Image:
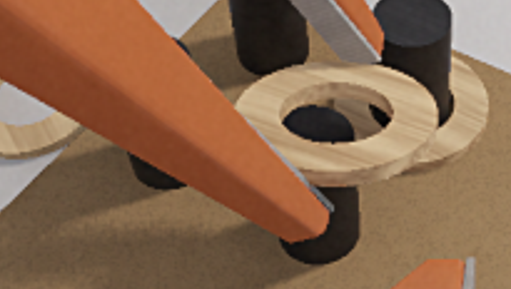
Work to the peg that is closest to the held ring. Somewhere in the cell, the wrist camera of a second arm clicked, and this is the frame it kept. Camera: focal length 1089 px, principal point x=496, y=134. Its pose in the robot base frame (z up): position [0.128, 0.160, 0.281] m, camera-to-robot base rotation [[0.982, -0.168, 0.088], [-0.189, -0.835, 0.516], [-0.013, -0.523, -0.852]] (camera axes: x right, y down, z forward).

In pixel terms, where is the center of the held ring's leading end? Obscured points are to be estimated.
x=336, y=127
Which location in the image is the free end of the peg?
x=309, y=139
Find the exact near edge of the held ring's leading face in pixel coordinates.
x=345, y=187
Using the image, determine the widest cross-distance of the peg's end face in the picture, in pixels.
92 px
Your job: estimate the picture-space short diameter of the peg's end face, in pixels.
69 px
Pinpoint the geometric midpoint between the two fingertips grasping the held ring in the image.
x=343, y=135
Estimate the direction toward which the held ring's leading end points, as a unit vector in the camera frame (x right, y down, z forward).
[-0.06, 0.83, 0.56]
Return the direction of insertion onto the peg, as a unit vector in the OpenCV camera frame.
[-0.06, 0.64, 0.77]
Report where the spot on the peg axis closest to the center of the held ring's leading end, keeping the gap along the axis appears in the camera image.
x=304, y=92
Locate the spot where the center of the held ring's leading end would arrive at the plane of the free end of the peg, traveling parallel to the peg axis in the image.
x=340, y=173
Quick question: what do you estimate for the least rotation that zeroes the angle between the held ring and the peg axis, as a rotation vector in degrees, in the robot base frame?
[16, -3, -1]
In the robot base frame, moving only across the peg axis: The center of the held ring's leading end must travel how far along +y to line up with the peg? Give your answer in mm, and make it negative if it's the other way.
11.4
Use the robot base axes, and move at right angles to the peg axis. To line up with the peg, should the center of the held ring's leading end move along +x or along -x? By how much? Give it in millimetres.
-x, 6.2 mm
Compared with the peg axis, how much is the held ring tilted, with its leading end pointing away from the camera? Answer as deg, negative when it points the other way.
-16
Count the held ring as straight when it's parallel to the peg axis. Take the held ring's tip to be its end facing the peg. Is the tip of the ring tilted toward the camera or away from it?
toward
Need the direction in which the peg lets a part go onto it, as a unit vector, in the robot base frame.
[-0.10, -0.12, -0.99]
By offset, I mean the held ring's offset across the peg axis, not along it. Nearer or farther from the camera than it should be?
nearer
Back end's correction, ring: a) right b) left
b
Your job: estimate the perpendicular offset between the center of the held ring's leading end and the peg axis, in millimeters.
13.0 mm
